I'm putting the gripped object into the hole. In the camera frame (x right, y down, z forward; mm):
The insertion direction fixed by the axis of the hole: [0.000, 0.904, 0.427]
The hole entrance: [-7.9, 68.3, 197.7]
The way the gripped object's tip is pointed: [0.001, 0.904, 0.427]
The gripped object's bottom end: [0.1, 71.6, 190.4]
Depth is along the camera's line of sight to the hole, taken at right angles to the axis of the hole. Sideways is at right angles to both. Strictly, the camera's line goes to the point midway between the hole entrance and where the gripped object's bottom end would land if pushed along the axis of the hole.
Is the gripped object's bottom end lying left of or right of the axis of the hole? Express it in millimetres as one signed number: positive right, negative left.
8

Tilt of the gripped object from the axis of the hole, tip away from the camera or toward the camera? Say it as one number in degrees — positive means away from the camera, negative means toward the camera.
0

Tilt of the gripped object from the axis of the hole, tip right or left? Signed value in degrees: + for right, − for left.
0

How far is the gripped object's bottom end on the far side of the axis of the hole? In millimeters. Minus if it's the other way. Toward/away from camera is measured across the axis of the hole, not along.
-8
